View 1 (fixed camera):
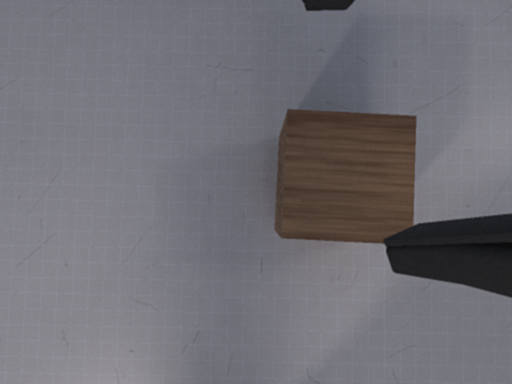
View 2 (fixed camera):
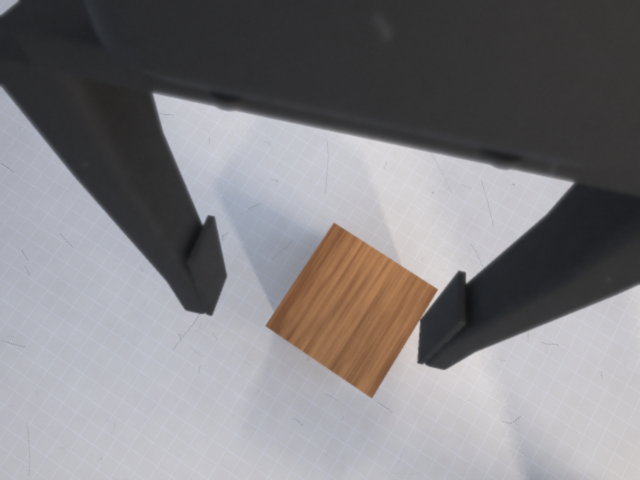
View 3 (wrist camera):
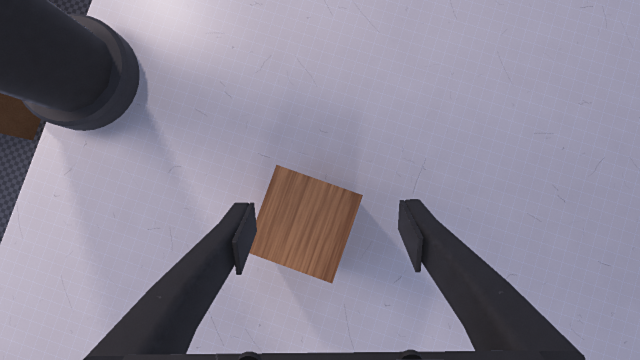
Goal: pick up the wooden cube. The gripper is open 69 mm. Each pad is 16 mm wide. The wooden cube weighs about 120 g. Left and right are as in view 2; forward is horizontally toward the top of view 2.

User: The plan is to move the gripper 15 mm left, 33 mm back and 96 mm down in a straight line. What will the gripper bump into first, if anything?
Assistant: The wooden cube
